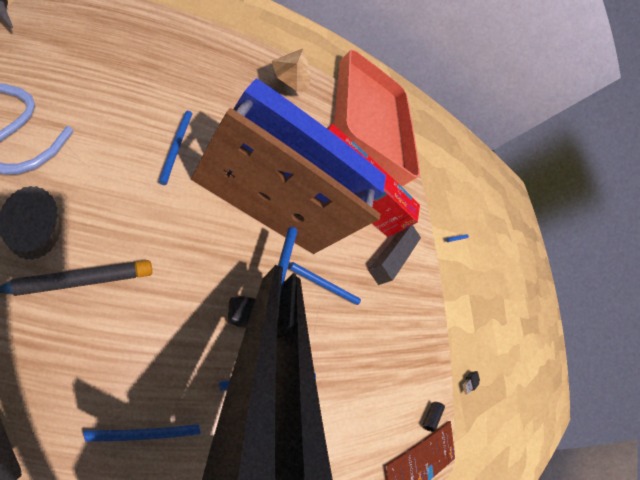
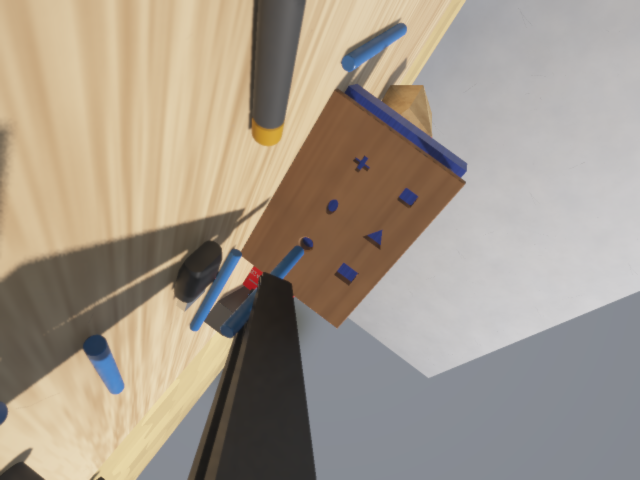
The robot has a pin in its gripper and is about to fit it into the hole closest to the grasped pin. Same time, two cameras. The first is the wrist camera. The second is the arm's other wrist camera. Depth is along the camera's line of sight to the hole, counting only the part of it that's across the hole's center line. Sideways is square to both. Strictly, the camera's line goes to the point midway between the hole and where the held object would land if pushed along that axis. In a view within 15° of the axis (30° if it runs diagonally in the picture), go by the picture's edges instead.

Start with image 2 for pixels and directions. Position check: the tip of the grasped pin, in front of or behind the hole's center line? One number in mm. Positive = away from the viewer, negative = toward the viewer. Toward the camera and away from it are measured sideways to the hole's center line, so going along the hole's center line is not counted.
-0.4
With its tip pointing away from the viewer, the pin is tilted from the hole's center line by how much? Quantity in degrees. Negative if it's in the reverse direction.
-4
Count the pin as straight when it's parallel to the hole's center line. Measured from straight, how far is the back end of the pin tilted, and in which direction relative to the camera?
4°, away from the camera
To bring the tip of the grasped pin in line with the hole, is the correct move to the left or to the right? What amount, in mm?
Right, 0.5 mm
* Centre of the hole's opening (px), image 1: (297, 217)
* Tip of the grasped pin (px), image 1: (292, 229)
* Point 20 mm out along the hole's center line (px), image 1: (288, 245)
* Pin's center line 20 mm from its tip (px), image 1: (284, 259)
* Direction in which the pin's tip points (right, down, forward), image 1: [0.18, -0.84, 0.52]
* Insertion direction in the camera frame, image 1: [0.23, -0.81, 0.54]
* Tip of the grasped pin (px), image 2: (298, 250)
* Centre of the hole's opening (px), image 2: (306, 244)
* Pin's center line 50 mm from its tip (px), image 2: (242, 314)
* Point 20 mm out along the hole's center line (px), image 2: (289, 262)
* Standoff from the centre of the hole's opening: 8.8 mm
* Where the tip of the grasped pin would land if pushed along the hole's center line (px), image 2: (305, 243)
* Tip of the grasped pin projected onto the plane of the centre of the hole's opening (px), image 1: (297, 217)
